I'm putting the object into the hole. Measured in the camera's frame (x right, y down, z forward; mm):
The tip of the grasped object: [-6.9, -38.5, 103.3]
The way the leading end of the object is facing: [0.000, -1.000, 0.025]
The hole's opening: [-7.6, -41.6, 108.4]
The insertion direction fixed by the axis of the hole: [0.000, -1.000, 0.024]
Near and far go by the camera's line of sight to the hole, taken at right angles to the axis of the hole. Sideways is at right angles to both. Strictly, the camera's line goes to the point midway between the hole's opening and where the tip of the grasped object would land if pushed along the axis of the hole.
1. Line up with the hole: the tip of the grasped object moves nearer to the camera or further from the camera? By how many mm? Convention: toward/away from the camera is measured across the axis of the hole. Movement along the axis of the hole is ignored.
Further, 5.1 mm

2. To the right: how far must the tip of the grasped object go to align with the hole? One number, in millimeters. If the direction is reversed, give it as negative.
-0.4

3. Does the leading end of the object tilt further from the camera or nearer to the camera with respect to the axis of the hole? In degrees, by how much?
0°
